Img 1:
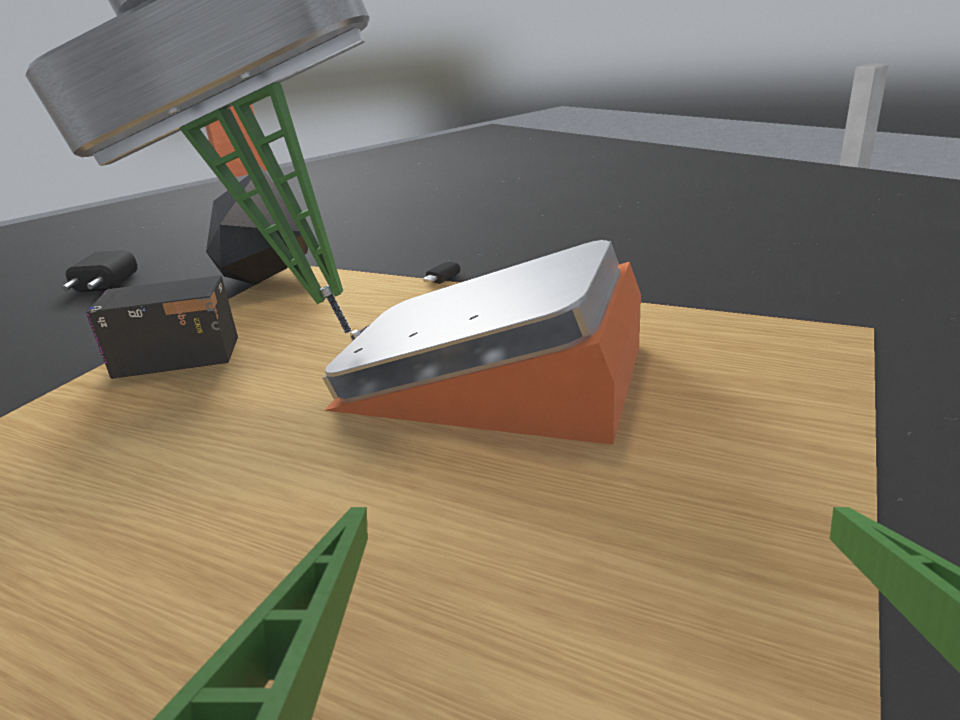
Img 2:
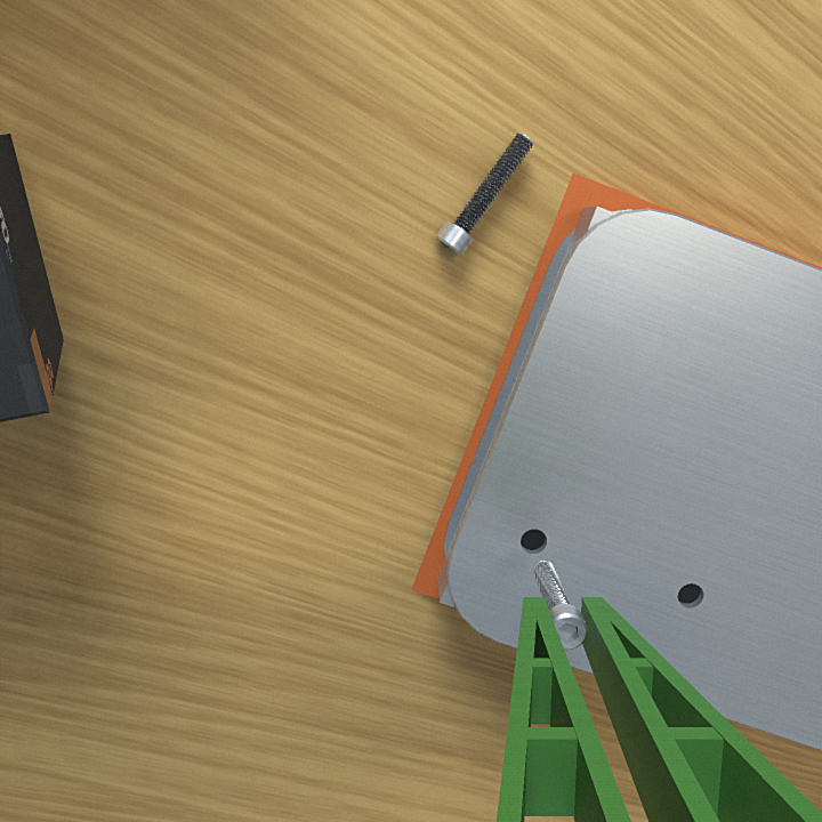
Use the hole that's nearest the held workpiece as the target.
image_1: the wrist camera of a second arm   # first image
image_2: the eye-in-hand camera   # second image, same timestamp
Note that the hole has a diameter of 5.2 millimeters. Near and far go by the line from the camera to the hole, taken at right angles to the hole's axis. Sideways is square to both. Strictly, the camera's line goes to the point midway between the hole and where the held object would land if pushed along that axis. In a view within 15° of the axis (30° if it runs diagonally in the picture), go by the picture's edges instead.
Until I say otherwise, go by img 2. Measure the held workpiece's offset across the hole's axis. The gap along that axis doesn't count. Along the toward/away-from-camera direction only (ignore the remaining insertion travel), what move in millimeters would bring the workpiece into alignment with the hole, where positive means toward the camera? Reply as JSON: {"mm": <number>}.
{"mm": 1}
